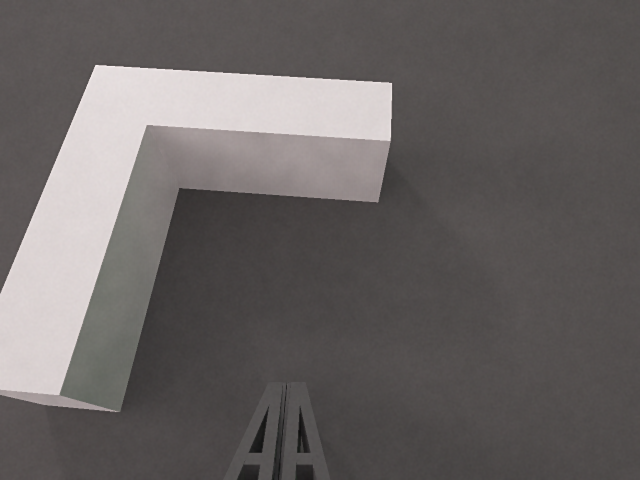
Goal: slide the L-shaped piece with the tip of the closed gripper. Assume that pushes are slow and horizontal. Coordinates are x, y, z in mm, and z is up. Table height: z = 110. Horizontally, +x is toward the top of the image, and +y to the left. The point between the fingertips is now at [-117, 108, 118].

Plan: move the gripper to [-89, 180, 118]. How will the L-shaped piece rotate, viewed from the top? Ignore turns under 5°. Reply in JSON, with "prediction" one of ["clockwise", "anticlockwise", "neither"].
{"prediction": "clockwise"}

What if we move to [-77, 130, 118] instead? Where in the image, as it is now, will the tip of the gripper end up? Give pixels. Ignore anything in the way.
[223, 264]

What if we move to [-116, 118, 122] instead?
[252, 392]
